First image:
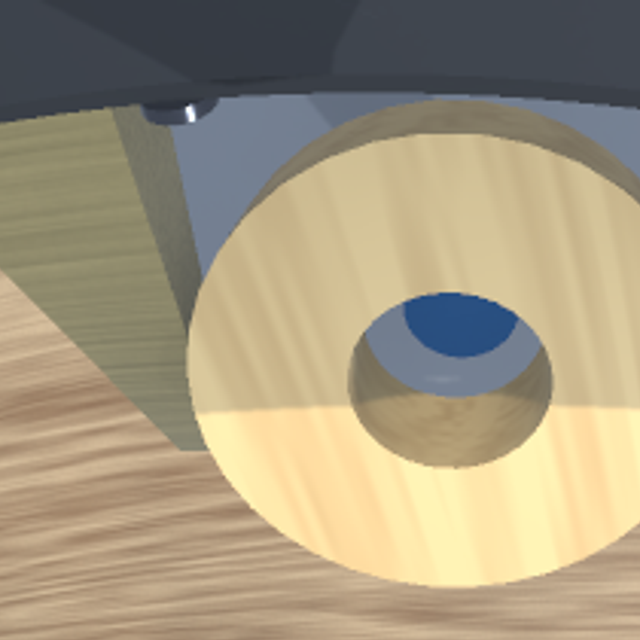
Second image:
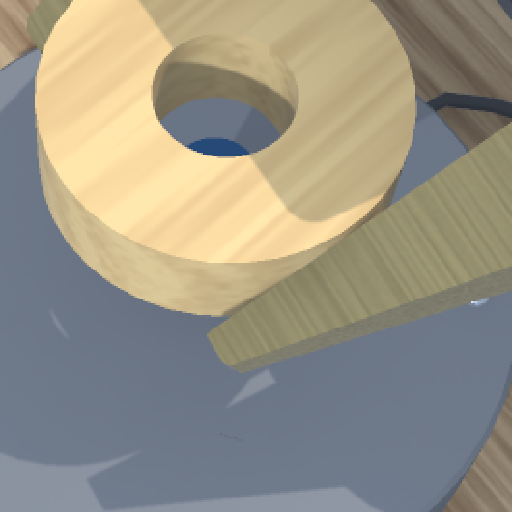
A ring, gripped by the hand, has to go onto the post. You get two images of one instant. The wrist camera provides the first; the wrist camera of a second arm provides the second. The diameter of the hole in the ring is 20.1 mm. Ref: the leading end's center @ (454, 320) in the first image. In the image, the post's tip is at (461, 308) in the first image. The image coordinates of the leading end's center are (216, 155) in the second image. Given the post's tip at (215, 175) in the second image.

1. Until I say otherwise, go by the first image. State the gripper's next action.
It's lined up and straight, so slide it straight on.

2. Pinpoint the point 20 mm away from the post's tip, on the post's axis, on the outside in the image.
(456, 383)

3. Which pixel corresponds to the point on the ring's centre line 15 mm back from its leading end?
(450, 378)

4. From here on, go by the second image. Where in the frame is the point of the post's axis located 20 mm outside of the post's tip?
(224, 101)

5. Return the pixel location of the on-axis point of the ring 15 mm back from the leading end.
(224, 99)

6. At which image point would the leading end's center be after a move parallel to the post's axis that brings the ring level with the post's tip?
(214, 171)

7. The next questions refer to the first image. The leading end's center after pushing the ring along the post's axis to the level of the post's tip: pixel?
(455, 305)
